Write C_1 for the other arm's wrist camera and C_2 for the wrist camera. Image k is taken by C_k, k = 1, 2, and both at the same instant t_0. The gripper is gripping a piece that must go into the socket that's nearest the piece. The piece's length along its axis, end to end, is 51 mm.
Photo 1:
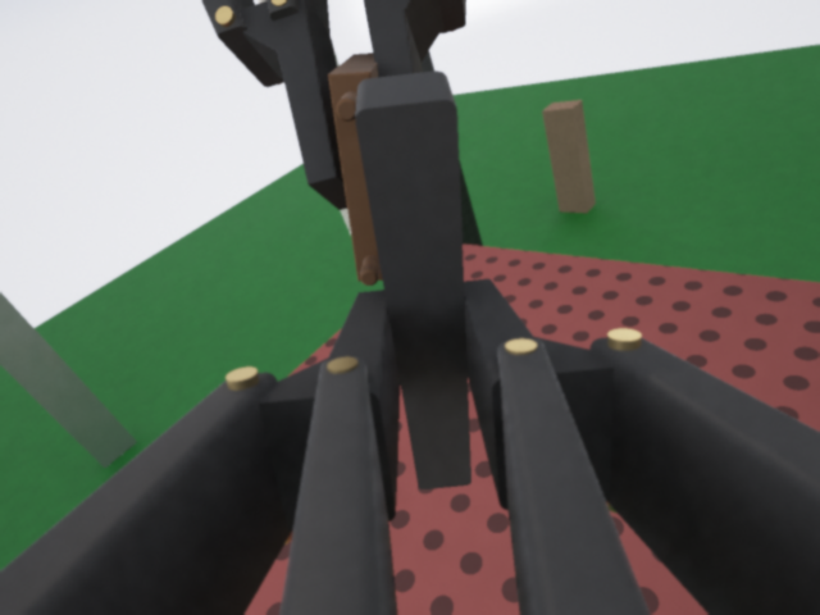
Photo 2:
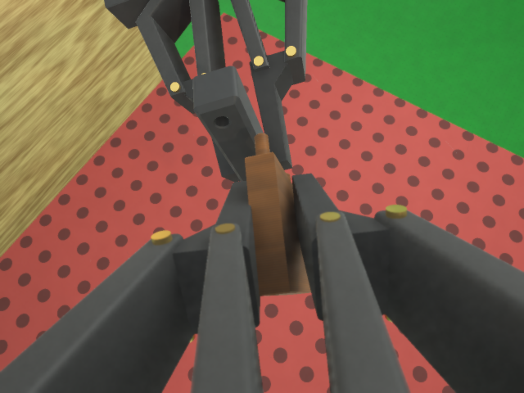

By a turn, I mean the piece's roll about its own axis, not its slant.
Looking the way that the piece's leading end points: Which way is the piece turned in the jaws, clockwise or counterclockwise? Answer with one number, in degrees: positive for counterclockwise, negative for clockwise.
11
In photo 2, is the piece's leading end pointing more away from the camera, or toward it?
away
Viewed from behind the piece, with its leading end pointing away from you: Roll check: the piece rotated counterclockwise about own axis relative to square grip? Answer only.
yes
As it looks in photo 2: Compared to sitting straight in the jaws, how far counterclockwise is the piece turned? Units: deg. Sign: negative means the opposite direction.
11
